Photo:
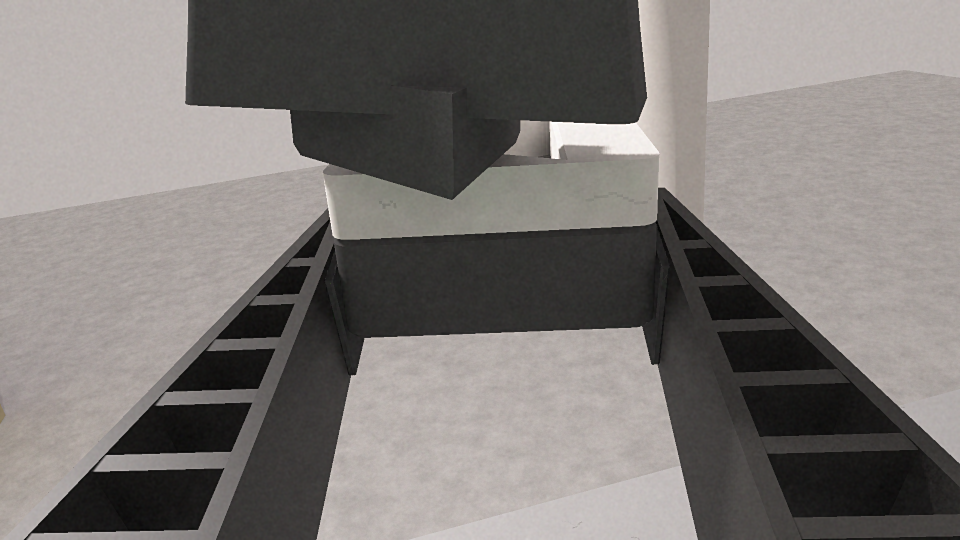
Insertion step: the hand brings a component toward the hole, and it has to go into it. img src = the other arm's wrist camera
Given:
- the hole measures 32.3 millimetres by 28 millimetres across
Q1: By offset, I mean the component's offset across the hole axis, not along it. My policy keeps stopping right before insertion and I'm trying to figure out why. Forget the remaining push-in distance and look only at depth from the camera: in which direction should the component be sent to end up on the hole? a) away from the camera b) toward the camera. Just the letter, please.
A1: a

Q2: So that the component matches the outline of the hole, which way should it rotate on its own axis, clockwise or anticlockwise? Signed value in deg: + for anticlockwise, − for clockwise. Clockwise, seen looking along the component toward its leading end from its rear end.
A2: 13

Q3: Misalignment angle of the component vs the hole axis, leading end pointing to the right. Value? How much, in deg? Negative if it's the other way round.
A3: -4

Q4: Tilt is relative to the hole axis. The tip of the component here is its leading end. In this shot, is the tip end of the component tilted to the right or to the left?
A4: It's tilted to the left.

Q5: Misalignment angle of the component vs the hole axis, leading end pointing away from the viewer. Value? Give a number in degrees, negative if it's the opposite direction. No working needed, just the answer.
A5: -1

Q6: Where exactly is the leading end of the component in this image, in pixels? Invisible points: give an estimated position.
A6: (423, 163)

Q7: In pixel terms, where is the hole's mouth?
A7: (491, 133)

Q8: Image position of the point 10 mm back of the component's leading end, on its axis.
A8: (420, 80)

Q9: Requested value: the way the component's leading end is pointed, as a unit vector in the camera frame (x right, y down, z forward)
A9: [0.00, 0.93, 0.37]

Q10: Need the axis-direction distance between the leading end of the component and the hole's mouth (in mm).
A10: 1

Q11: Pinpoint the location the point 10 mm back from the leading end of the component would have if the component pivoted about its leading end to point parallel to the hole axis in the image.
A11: (414, 80)

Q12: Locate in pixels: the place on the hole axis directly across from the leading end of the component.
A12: (491, 125)

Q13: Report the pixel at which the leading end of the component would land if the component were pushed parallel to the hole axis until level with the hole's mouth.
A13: (424, 172)

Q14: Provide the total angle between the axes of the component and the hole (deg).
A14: 4
